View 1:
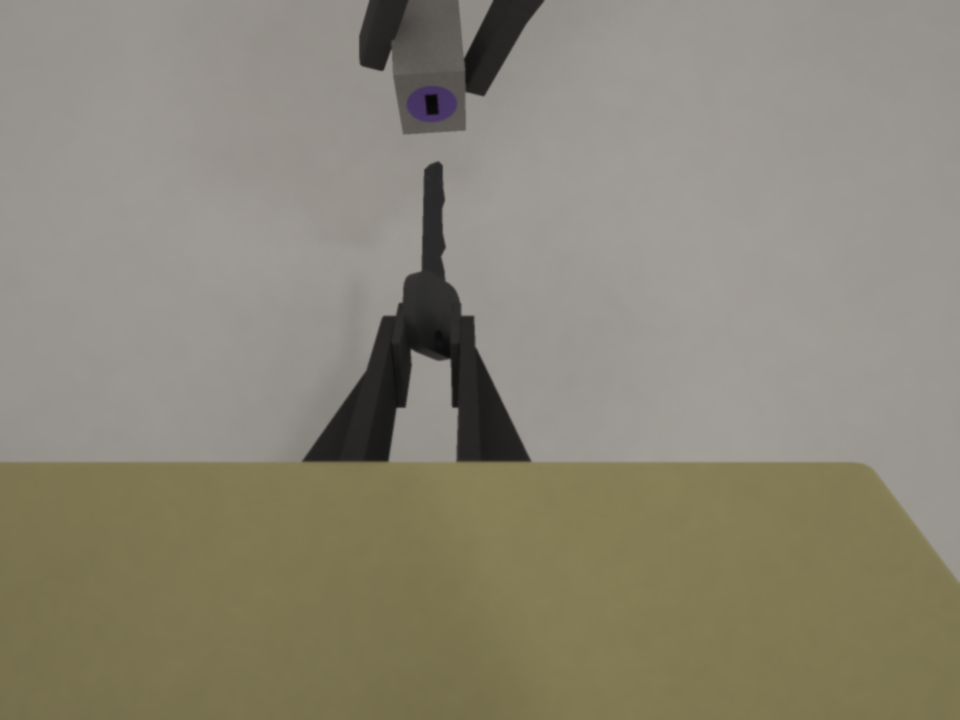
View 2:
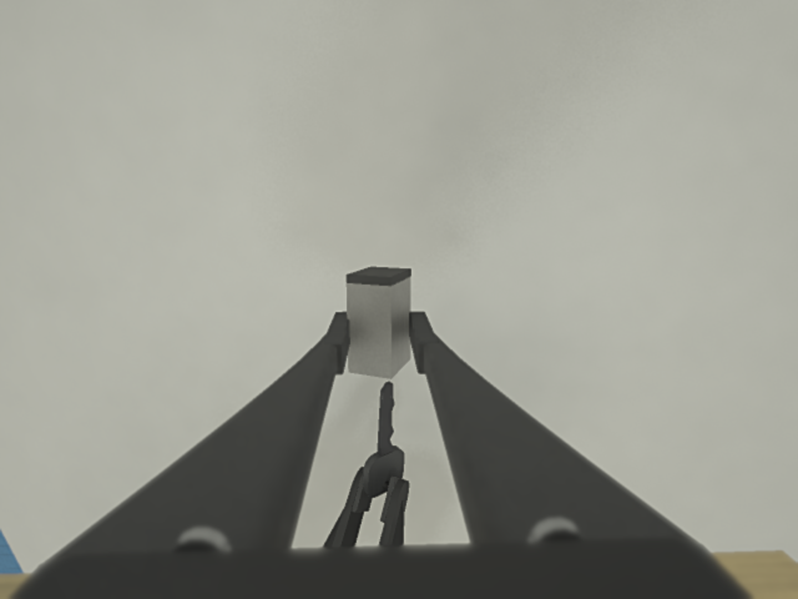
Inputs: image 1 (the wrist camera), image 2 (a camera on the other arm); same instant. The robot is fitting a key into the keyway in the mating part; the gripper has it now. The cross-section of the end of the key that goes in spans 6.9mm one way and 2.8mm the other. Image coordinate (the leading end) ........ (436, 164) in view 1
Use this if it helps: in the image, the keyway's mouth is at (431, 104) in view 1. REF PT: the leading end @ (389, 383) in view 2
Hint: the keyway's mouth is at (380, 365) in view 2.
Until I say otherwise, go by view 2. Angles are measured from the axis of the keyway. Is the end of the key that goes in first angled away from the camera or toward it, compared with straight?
toward

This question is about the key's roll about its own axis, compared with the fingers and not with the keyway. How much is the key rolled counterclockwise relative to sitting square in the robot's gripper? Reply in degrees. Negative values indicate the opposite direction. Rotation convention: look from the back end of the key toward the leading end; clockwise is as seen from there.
+31

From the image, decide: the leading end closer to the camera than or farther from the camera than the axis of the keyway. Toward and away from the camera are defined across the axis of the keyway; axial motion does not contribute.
farther

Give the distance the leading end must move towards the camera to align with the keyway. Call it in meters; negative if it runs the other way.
+0.0086

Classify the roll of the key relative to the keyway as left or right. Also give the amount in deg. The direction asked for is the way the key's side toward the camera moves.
left, 31°

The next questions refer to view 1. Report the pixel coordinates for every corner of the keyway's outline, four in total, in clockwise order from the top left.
(424, 94), (437, 93), (439, 114), (426, 115)

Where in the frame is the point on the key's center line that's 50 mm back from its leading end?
(432, 346)

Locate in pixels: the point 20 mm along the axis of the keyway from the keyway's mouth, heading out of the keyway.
(436, 171)

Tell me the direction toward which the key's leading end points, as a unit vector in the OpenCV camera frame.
[0.00, -0.96, 0.27]

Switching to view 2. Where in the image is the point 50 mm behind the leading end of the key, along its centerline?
(383, 485)

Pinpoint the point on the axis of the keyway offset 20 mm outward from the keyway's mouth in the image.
(381, 413)

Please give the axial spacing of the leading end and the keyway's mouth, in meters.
0.0111 m

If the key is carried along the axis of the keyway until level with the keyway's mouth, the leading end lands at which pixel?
(389, 357)

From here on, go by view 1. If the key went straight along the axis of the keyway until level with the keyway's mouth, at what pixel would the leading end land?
(433, 129)
